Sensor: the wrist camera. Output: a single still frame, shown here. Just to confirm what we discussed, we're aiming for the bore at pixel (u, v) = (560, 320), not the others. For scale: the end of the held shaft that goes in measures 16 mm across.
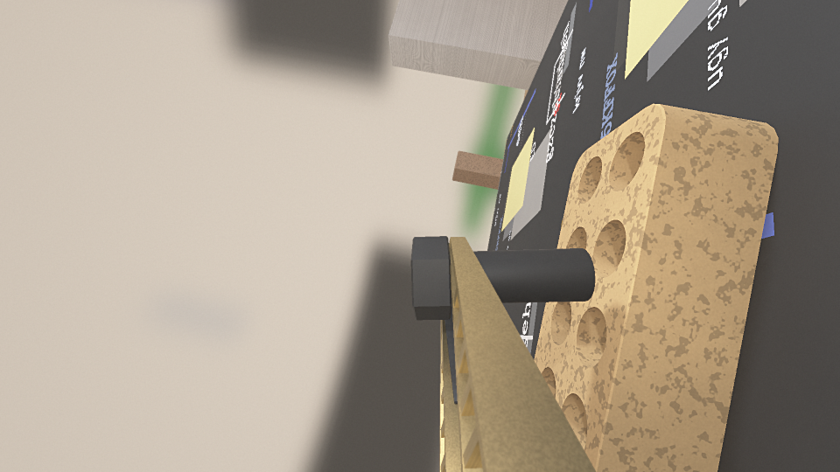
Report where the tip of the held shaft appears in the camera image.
[582, 274]
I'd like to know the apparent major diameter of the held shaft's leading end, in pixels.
53 px
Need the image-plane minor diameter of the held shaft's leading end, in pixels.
24 px
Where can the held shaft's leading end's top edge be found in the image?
[580, 248]
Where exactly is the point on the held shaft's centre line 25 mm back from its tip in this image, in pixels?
[498, 276]
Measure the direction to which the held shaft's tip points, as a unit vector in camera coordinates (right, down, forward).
[1.00, -0.03, -0.05]
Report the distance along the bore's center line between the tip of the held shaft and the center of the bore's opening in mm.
11 mm
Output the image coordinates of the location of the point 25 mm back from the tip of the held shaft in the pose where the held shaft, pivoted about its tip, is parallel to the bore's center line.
[500, 256]
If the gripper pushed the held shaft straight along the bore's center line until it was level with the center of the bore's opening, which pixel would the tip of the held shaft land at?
[621, 282]
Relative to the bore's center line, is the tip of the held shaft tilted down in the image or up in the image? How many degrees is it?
Up, 14 degrees
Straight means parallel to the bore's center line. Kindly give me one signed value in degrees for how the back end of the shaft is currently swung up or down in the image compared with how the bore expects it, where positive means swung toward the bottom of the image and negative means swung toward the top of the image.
+14°
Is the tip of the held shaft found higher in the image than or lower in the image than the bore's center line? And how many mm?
Higher, 17 mm
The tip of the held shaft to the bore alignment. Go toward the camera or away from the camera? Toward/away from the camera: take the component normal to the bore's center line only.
Away
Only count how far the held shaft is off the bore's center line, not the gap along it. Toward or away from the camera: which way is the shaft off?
Toward the camera
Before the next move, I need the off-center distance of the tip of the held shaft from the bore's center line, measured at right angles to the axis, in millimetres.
43 mm
